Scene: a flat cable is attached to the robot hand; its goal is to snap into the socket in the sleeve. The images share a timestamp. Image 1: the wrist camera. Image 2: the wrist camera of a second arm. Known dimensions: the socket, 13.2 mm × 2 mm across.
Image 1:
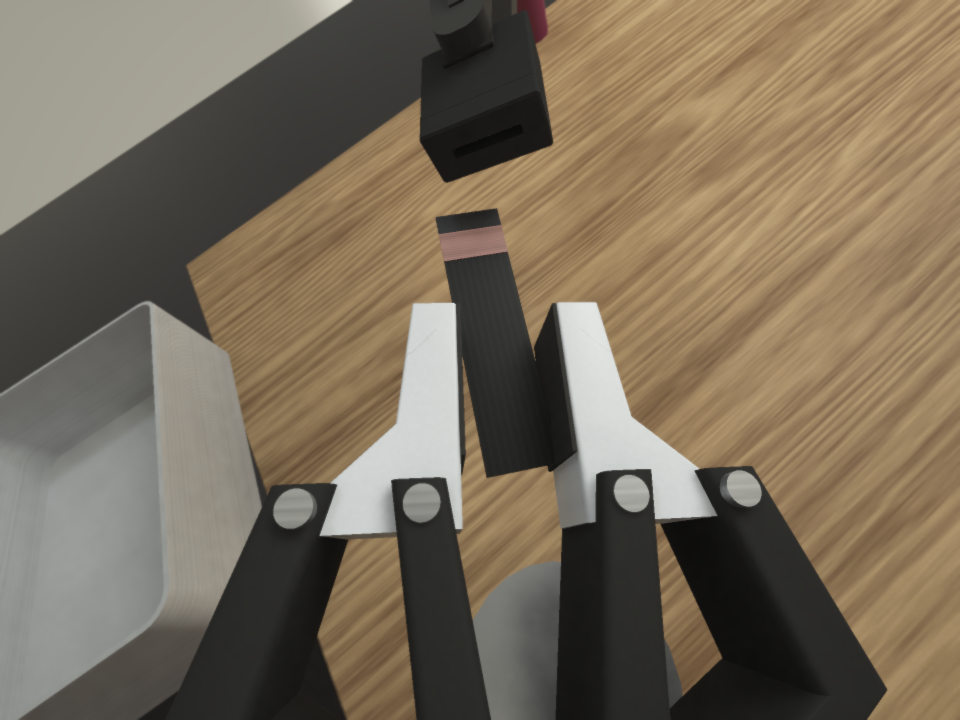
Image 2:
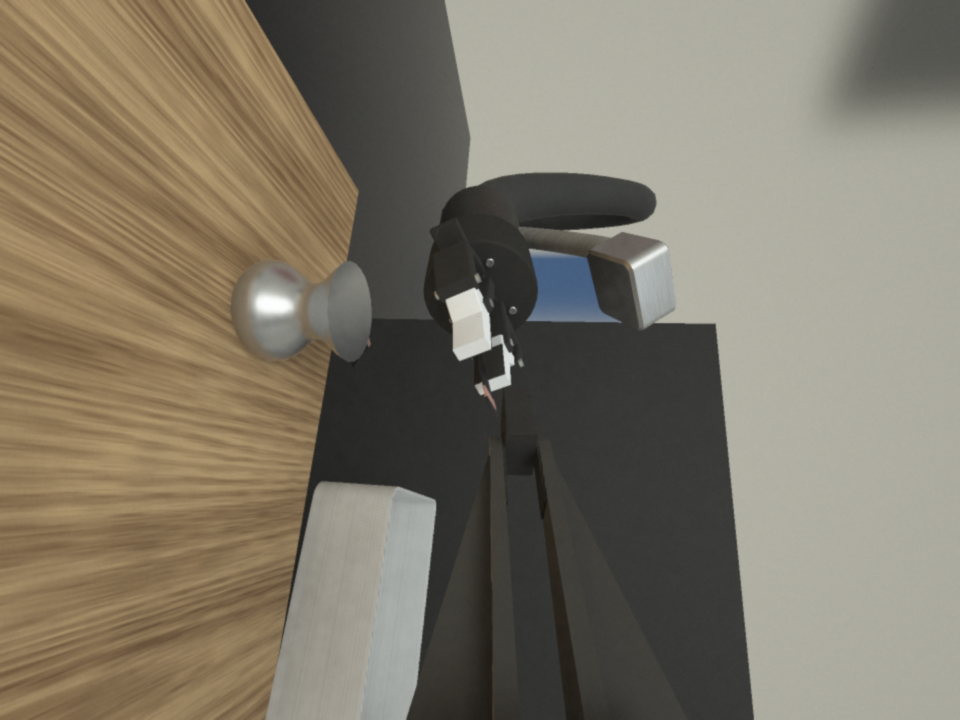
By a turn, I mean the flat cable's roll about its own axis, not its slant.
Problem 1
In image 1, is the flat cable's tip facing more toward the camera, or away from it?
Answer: Away
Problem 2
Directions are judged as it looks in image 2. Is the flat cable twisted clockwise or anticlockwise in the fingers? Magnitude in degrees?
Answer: Clockwise, 2.2°
